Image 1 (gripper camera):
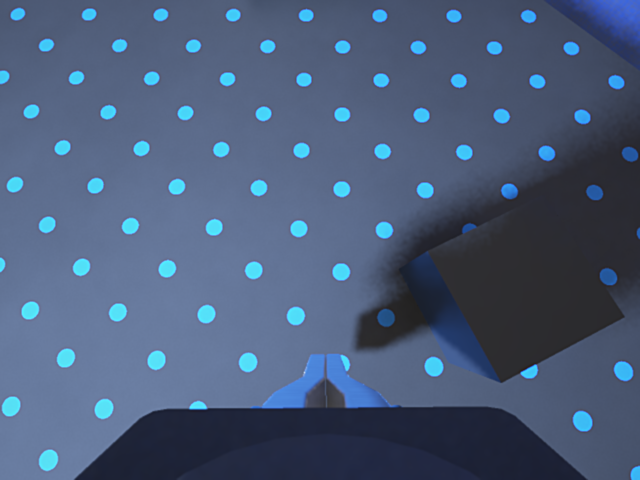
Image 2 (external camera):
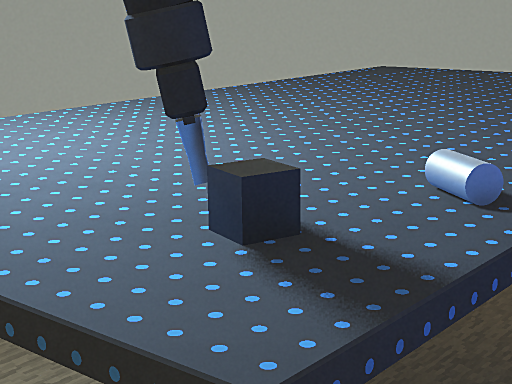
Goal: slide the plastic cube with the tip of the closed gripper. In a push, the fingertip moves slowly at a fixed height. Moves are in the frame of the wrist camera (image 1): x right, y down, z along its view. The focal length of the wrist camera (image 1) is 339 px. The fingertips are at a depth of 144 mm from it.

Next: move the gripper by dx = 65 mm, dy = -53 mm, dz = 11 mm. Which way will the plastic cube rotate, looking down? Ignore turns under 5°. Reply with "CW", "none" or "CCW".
CW
